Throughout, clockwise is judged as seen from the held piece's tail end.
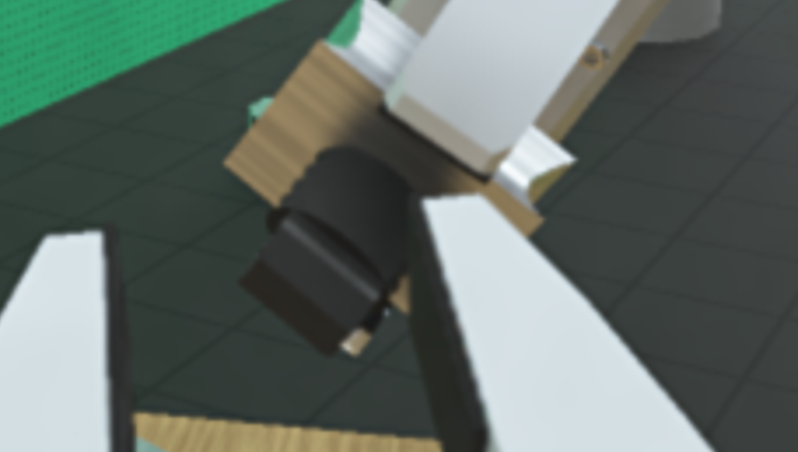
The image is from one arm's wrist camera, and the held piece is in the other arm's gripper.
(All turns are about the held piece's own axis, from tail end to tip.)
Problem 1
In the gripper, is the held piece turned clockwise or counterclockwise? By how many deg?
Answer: counterclockwise, 5°
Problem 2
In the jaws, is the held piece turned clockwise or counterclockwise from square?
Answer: counterclockwise
